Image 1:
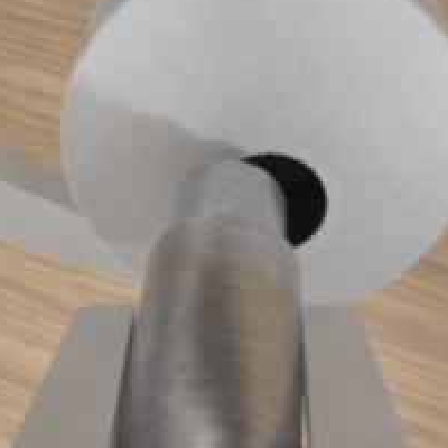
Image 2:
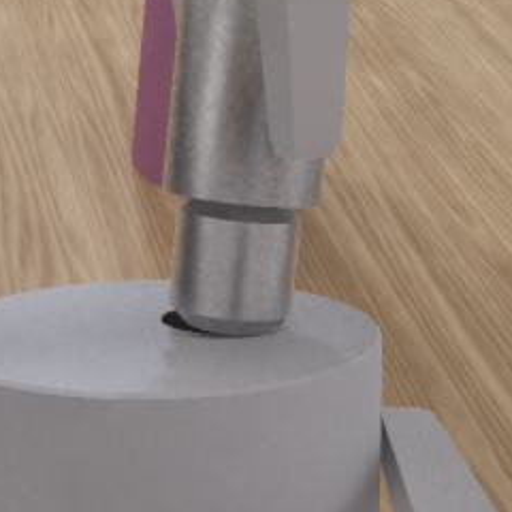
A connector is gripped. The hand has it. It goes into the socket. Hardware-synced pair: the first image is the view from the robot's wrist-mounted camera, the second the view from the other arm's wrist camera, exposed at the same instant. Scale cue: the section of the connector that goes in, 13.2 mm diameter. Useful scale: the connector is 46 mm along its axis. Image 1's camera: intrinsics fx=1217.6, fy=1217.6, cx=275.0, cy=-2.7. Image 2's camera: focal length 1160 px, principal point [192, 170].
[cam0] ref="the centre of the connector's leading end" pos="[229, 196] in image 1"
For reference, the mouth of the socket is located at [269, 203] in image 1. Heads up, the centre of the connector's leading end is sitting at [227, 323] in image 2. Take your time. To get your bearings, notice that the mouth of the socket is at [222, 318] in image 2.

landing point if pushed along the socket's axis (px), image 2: [227, 329]
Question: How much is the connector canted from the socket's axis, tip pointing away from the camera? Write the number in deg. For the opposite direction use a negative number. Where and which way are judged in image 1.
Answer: -6
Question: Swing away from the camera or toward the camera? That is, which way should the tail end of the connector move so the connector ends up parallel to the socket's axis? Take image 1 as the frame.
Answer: toward
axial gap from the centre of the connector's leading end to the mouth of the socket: 0.7 mm
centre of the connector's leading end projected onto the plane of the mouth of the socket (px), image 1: [229, 194]
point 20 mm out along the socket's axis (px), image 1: [270, 305]
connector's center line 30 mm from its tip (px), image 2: [257, 42]
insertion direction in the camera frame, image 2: [0.01, 0.99, 0.12]
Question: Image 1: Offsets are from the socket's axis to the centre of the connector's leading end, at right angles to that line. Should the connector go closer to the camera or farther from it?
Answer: Farther
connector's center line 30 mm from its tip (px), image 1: [214, 388]
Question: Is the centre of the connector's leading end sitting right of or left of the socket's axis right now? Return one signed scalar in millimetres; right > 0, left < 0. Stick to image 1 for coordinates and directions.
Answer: -4.7
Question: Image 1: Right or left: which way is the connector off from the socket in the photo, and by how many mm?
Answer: Left, 4.7 mm
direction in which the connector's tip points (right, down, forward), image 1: [0.01, -0.46, 0.89]
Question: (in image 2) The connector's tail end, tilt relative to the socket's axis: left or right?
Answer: right
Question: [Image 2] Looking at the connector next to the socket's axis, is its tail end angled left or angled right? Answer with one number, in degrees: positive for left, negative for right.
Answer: -6
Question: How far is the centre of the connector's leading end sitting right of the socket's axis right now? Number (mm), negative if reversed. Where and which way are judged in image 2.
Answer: 0.6
